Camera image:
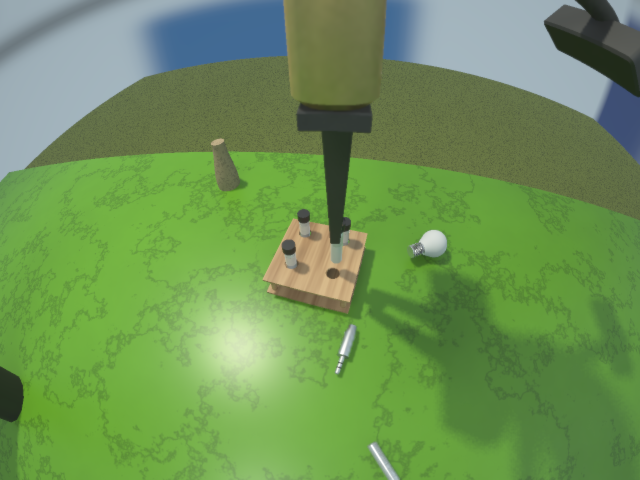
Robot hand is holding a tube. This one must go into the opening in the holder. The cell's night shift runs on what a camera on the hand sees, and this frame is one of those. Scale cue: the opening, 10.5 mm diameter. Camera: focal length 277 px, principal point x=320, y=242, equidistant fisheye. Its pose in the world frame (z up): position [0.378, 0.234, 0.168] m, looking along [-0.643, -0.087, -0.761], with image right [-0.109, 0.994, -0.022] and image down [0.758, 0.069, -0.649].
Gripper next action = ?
Swing the tube's back end 2° away from the camera, pivoting on its leading end. Move the tube 2 mm left and 3 mm towards the camera. Then push it straight in.
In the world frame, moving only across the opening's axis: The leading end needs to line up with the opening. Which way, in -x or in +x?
+x
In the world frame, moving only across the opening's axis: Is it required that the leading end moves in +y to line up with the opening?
No
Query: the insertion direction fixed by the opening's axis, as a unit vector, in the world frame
[0.00, 0.00, -1.00]
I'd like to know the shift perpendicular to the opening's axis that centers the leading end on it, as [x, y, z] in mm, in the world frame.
[3.2, -1.9, 0.0]
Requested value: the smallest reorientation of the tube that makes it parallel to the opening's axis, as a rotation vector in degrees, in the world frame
[0, -2, 0]
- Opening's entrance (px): x=332, y=273
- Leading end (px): x=336, y=259
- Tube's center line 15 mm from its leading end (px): x=336, y=247
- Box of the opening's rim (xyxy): [326, 267, 339, 278]
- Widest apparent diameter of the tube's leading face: 10 px
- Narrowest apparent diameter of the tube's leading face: 8 px
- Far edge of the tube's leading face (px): x=336, y=255
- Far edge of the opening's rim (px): x=333, y=267
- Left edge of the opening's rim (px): x=326, y=272
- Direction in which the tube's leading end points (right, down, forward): [0.02, 0.62, 0.78]
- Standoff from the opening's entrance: 14 mm
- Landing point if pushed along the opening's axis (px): x=335, y=269
